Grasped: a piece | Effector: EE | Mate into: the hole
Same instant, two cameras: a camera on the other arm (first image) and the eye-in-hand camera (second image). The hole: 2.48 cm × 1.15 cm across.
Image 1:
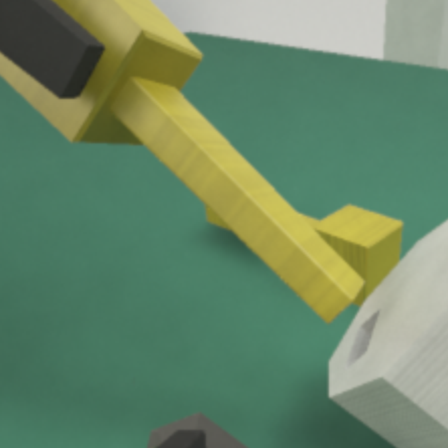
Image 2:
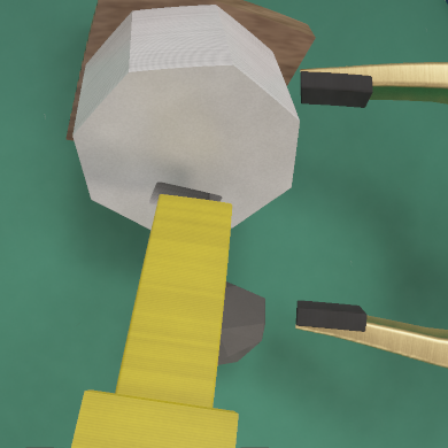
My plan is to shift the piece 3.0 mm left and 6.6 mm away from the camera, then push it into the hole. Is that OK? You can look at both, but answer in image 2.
Not yet. Tilt the piece's rear end 9° right and 4° away from the camera, pivoting on its tip. Turn it 16° clockwise, as seen from its rear end. Then make that move, and guide it straight in.
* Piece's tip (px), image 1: (347, 302)
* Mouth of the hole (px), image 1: (362, 338)
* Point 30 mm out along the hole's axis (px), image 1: (289, 279)
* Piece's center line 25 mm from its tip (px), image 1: (288, 243)
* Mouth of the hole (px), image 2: (185, 199)
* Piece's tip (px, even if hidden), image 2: (194, 209)
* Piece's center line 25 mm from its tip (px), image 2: (186, 263)
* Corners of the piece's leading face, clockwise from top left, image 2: (160, 194), (231, 203), (227, 225), (159, 216)
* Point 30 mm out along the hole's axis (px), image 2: (189, 262)
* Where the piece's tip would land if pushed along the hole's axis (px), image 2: (192, 185)
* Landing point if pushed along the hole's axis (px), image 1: (376, 326)
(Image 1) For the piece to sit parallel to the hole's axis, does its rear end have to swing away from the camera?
No
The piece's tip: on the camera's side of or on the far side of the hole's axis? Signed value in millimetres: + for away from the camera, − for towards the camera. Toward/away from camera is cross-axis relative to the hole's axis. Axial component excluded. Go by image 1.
-4.3
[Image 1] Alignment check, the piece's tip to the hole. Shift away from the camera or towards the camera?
Away
